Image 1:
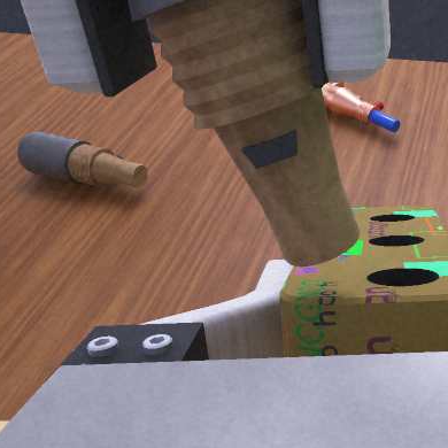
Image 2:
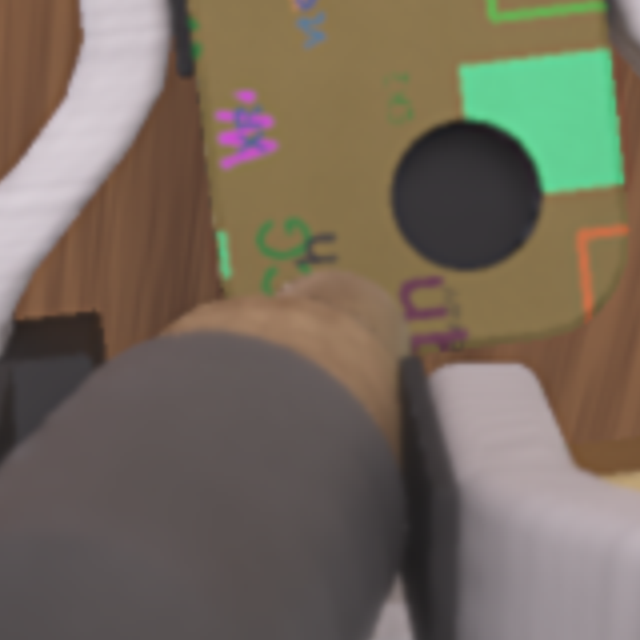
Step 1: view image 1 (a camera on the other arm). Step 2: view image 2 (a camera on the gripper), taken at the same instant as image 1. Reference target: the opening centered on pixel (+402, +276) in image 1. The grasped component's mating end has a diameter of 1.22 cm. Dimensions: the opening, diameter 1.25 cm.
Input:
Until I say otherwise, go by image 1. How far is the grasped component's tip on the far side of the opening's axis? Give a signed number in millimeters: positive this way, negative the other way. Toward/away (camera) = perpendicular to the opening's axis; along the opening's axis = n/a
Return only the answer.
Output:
-10.2
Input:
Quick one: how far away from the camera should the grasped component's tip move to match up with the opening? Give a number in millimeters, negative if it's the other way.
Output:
10.2
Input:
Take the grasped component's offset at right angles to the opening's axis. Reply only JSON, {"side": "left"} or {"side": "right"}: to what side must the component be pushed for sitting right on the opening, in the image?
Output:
{"side": "right"}
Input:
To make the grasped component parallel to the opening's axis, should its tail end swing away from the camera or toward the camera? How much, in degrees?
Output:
away, 13°
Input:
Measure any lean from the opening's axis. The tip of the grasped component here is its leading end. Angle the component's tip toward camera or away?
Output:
toward
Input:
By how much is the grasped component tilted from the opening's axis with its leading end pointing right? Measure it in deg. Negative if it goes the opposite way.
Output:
16
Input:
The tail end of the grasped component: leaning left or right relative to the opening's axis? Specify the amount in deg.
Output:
left, 16°
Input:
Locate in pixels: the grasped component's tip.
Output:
x=323, y=246
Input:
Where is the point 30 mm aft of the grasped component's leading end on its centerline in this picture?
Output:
x=244, y=49
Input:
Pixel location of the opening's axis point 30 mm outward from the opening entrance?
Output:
x=397, y=95
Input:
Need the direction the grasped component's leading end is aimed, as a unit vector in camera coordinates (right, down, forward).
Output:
[0.31, 0.85, 0.43]
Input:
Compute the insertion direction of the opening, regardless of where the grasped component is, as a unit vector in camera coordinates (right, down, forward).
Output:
[0.04, 0.97, 0.23]
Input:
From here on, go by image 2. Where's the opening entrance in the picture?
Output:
x=466, y=195
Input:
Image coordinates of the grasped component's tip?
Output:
x=335, y=344
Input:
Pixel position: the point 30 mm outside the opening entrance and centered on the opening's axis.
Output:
x=521, y=176
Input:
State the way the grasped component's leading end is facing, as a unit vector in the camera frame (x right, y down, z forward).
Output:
[0.25, -0.30, 0.92]
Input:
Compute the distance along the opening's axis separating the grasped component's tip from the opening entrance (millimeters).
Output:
7.9 mm
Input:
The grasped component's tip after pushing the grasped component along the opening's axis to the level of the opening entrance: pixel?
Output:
x=329, y=341
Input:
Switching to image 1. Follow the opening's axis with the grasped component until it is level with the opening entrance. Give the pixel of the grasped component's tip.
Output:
x=326, y=296
